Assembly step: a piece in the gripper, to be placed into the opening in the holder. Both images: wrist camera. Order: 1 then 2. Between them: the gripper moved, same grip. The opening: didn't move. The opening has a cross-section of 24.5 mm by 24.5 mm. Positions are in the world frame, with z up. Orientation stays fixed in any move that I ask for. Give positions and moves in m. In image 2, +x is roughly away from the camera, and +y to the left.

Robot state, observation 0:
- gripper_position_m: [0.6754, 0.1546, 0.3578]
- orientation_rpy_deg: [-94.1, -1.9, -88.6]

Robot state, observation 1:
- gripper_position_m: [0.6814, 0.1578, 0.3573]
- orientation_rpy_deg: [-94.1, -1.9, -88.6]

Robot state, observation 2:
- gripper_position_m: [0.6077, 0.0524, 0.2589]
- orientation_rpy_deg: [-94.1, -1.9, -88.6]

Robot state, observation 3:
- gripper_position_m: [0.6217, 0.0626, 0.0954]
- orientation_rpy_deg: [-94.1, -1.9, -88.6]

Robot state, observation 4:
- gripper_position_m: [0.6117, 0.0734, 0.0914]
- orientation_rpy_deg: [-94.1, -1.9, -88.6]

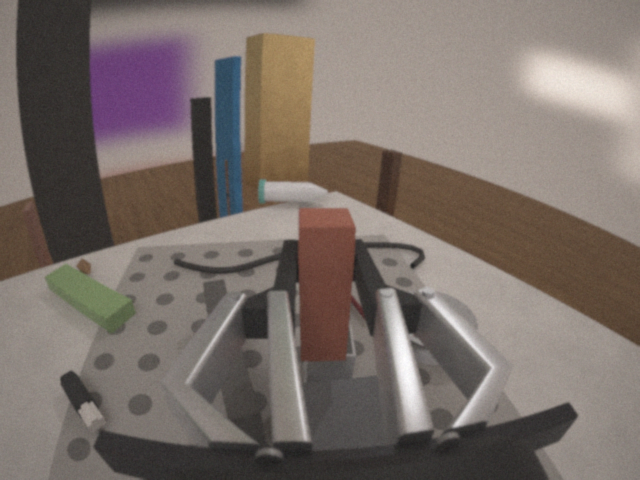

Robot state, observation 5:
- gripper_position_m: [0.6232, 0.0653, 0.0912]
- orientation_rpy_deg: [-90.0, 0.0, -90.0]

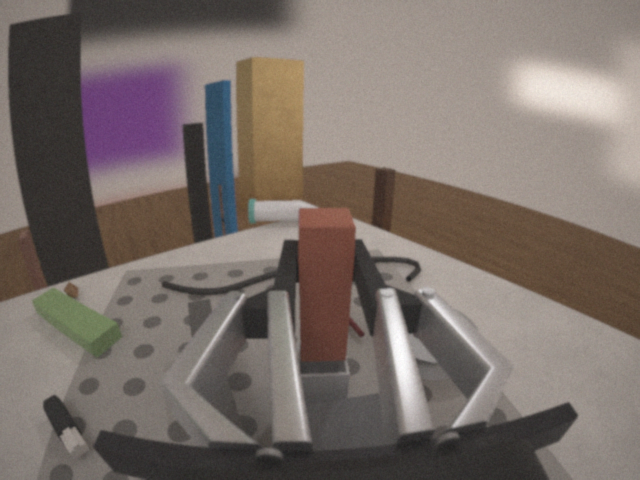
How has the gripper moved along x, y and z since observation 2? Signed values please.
[0.0155, 0.0129, -0.1677]

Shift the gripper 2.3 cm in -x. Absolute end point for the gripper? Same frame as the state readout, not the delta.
[0.6002, 0.0653, 0.0912]

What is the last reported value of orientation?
[-90.0, 0.0, -90.0]
